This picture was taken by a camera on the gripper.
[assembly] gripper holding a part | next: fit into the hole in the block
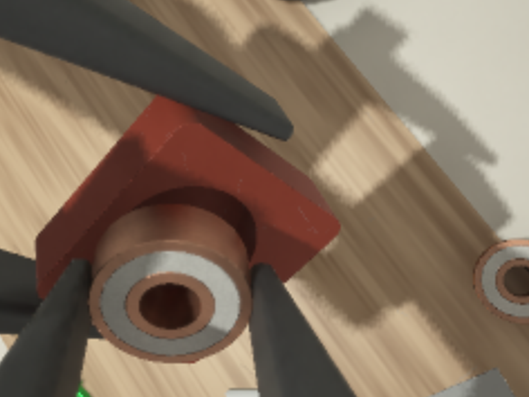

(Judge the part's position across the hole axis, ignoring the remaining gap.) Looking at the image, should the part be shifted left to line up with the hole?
No
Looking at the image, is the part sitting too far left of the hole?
Yes
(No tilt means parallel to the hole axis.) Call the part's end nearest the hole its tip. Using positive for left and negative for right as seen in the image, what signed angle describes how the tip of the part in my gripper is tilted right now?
-11°
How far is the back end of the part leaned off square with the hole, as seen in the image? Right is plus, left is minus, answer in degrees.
-11°
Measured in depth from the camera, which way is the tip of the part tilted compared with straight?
Away from the camera
